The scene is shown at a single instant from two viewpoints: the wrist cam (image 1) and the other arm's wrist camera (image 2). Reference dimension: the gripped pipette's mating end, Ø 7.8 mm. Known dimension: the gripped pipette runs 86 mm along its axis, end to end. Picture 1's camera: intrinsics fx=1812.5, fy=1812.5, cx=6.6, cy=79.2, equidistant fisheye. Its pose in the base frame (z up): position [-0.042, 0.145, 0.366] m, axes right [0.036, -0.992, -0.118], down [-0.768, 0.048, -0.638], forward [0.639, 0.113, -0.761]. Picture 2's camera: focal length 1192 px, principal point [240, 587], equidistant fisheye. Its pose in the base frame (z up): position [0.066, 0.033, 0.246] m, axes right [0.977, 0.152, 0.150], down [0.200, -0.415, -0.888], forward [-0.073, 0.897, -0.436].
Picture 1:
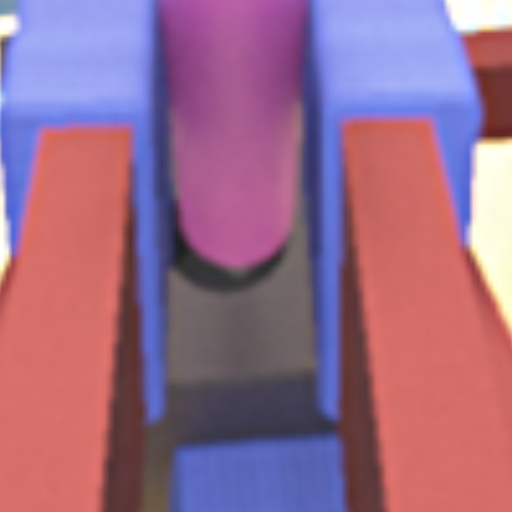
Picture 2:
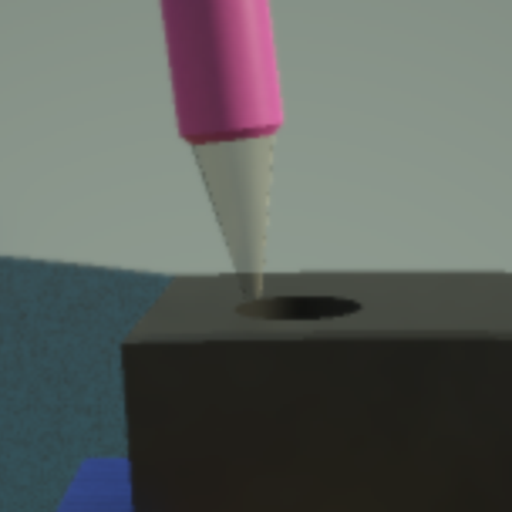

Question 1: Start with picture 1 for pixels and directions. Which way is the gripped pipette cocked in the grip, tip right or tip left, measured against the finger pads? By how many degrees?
0°
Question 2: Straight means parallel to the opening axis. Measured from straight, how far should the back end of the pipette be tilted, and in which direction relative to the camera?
5°, away from the camera
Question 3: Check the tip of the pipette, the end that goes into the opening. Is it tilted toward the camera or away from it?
Away from it
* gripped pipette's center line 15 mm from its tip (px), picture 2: [232, 140]
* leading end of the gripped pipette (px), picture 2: [253, 296]
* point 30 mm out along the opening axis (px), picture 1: [219, 85]
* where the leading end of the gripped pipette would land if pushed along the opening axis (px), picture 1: [237, 273]
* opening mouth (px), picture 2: [298, 307]
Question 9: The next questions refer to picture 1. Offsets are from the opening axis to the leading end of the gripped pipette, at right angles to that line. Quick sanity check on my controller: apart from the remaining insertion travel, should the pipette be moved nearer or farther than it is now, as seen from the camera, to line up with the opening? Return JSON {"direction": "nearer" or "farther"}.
{"direction": "farther"}
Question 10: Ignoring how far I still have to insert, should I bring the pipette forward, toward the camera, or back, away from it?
I should bring it back.
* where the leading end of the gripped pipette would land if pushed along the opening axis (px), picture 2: [253, 309]
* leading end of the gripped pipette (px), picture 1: [237, 268]
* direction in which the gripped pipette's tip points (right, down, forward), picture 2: [0.13, 0.91, 0.40]
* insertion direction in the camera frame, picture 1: [0.12, 0.48, 0.87]
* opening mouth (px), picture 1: [224, 234]
